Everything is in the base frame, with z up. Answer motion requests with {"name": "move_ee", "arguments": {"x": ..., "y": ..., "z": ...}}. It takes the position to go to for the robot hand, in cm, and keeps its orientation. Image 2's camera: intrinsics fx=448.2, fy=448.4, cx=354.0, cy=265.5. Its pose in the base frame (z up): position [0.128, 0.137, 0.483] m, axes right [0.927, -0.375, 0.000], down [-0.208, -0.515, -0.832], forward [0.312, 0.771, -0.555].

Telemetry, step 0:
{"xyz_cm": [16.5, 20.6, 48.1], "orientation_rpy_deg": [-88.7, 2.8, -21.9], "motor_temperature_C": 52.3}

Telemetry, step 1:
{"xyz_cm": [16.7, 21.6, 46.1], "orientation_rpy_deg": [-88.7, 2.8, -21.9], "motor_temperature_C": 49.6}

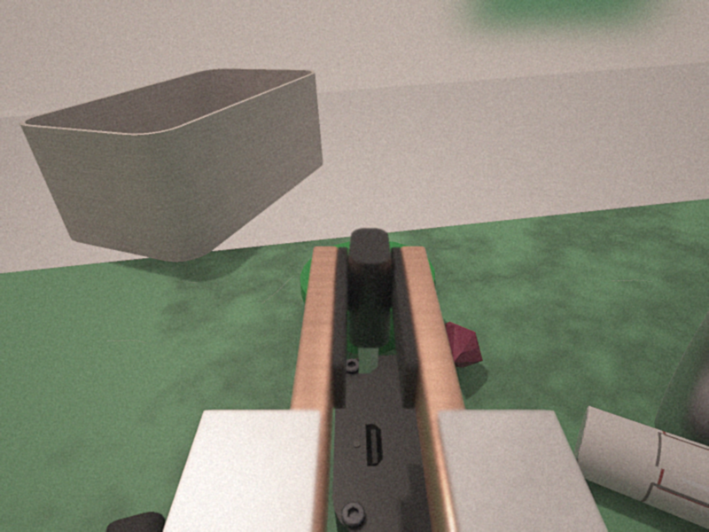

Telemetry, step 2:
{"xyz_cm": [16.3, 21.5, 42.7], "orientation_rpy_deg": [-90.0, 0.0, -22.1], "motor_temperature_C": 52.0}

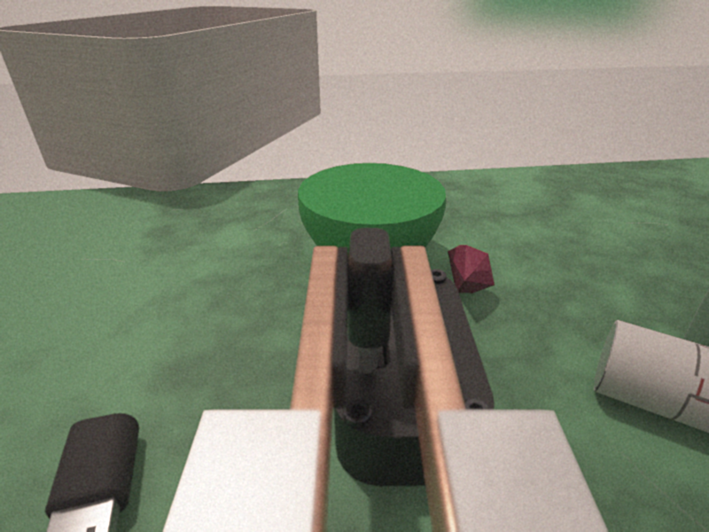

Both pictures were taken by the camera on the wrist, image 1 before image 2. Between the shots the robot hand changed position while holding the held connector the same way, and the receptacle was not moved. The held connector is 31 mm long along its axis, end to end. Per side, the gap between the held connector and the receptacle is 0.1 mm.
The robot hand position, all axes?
[16.3, 21.5, 42.7]
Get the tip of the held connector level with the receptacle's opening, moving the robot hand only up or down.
{"name": "move_ee", "arguments": {"x": 16.3, "y": 21.5, "z": 42.4}}
